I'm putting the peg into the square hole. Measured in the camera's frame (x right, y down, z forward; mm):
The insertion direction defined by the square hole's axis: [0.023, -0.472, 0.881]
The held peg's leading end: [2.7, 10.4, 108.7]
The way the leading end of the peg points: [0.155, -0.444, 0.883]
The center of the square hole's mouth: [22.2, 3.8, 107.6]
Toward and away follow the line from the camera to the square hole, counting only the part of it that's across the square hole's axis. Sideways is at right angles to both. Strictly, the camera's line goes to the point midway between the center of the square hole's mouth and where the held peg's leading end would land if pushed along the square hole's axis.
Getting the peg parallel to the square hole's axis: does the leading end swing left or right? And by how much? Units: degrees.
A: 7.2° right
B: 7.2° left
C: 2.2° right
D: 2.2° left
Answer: B

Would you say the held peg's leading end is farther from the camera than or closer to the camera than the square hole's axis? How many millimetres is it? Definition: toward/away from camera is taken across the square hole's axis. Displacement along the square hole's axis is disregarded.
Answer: 3 mm farther

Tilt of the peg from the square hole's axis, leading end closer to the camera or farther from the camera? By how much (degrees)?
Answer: 2.8° farther

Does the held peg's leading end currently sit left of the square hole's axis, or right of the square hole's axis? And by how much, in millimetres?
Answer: 20 mm left
